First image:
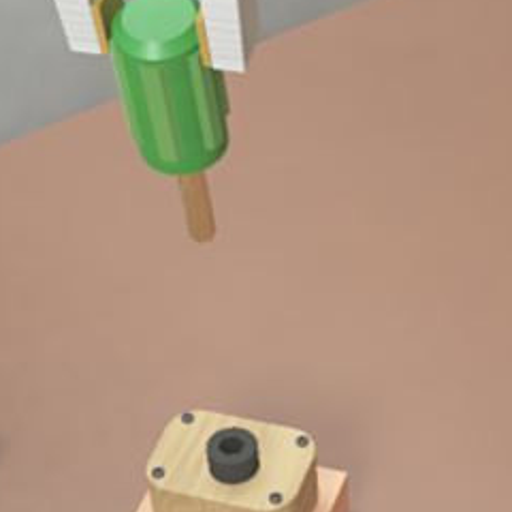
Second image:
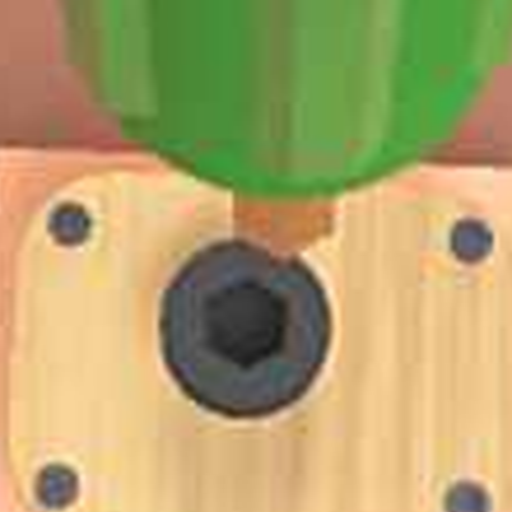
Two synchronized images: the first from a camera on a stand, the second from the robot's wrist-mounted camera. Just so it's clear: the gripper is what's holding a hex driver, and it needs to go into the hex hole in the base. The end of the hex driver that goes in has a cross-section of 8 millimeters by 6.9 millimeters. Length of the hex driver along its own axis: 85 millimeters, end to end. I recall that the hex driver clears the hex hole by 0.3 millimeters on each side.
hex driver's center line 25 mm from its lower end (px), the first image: [191, 175]
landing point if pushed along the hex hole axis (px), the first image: [229, 444]
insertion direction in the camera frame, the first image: [0.05, 0.73, 0.68]

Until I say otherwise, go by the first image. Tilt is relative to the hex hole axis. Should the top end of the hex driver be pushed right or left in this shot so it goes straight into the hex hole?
Right.

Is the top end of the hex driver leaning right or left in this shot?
Left.
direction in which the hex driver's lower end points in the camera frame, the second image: [0.03, 0.45, 0.89]
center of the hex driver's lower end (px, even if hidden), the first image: [203, 234]
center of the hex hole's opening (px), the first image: [231, 444]

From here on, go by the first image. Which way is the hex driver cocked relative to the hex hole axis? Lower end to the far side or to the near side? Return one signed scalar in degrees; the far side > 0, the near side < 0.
10

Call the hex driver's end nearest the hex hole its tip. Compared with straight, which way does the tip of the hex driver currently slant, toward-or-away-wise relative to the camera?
Away from the camera
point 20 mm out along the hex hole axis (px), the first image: [226, 399]
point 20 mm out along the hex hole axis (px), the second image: [250, 303]
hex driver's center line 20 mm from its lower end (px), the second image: [285, 106]
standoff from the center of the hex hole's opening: 86.1 mm
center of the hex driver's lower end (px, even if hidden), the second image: [283, 206]
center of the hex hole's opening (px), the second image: [246, 324]
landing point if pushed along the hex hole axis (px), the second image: [254, 324]

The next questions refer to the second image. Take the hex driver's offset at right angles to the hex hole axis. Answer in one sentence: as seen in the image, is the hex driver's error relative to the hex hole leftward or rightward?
Its error is rightward.

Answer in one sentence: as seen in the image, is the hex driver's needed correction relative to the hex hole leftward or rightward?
Its needed correction is leftward.
